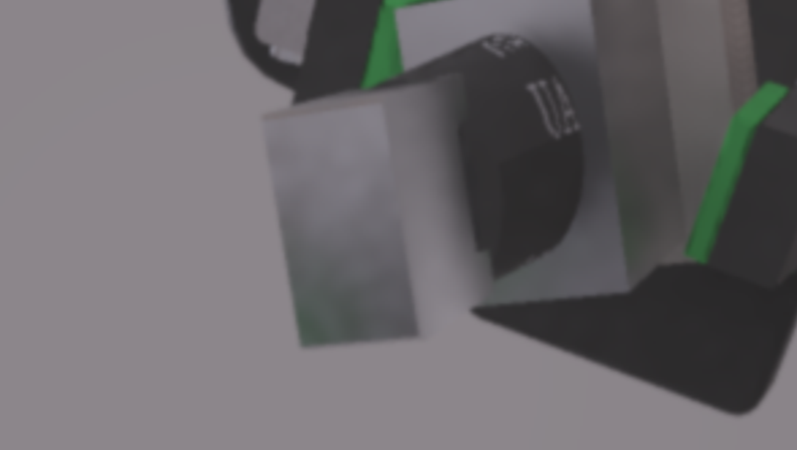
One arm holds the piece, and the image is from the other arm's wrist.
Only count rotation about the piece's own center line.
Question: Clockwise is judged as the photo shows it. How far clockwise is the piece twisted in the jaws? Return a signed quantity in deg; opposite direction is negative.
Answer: -27
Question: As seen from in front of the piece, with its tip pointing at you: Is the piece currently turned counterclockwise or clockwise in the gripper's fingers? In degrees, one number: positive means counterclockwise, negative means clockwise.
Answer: 27
